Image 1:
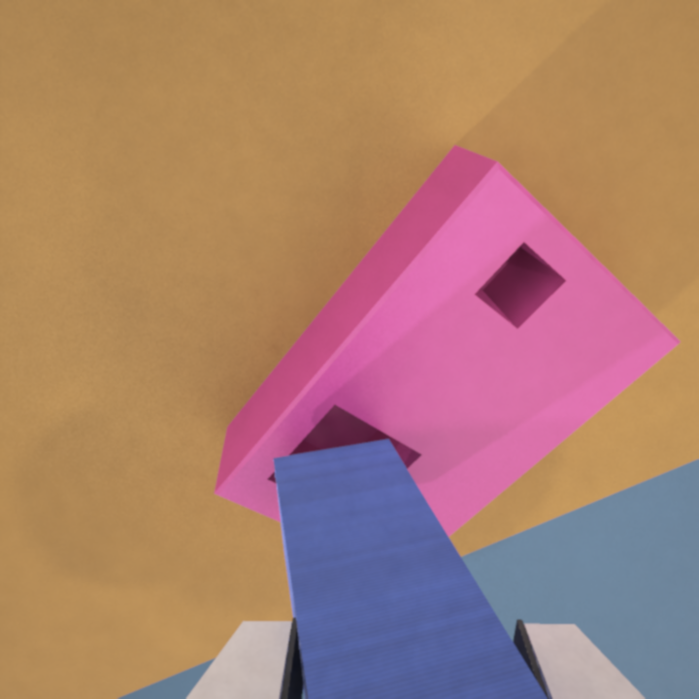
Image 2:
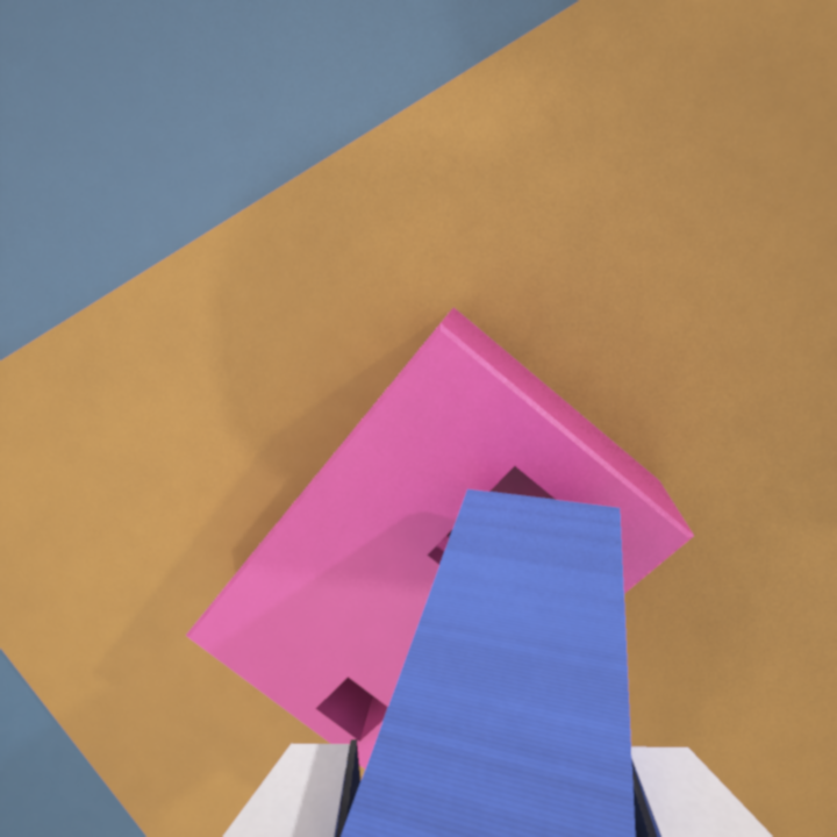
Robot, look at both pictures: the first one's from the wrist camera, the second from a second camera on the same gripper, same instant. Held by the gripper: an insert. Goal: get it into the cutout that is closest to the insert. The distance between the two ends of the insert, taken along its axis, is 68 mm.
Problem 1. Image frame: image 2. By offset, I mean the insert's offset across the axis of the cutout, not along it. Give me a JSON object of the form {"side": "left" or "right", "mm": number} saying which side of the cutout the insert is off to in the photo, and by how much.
{"side": "right", "mm": 3.3}
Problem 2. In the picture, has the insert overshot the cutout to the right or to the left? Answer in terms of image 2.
It has overshot to the right.
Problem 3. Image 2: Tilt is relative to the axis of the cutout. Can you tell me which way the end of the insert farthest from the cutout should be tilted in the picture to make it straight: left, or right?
Right
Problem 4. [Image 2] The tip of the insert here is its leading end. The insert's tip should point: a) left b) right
a
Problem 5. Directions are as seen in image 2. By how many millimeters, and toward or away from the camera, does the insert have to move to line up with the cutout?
3.2 mm away from the camera.
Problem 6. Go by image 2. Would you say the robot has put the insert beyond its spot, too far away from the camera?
No
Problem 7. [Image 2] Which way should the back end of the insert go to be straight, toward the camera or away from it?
Toward the camera, by 9°.
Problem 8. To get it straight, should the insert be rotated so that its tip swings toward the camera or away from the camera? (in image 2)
Away from the camera
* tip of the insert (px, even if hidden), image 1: (334, 494)
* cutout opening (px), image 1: (345, 466)
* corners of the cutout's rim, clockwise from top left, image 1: (334, 404), (422, 454), (353, 519), (267, 479)
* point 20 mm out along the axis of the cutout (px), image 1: (354, 538)
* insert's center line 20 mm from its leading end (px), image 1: (355, 557)
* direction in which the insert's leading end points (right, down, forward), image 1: [-0.23, -0.32, 0.92]
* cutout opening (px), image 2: (520, 553)
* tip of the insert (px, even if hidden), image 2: (537, 551)
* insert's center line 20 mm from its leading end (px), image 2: (525, 637)
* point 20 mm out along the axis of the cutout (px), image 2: (523, 619)
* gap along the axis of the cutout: 4.8 mm
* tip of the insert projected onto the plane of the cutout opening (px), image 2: (536, 538)
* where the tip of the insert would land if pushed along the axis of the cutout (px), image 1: (333, 478)
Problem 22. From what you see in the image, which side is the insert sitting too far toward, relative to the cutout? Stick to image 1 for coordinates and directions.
The left
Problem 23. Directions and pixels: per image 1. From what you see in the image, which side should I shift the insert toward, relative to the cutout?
The right
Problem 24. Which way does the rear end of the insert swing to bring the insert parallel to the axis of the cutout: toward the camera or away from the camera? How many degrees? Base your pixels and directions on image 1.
10° away
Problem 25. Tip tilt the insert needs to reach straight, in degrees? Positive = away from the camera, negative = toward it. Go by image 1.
-10°
